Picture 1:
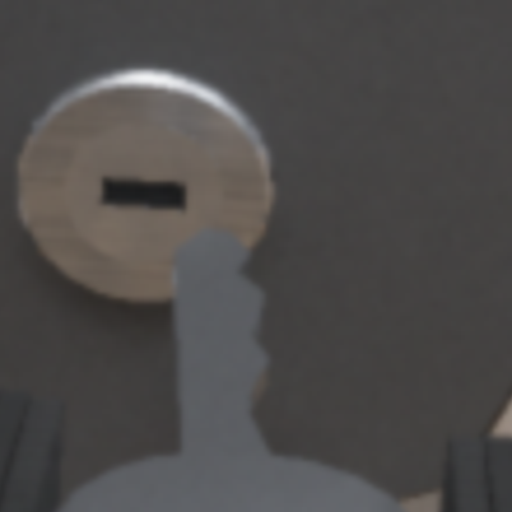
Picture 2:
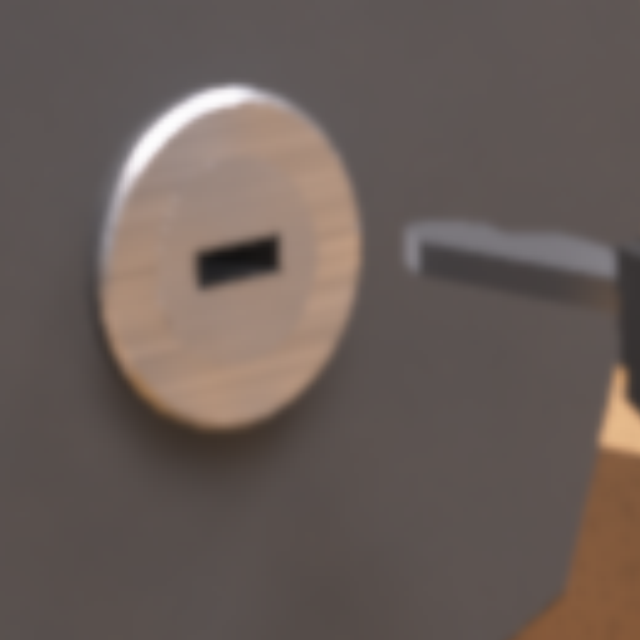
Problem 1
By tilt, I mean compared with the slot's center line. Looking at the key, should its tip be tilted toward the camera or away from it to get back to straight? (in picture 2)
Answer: away
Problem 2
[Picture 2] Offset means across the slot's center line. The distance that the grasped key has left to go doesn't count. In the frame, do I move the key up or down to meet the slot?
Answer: down
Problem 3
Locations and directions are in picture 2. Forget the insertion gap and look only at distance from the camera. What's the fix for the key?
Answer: Move it toward the camera.
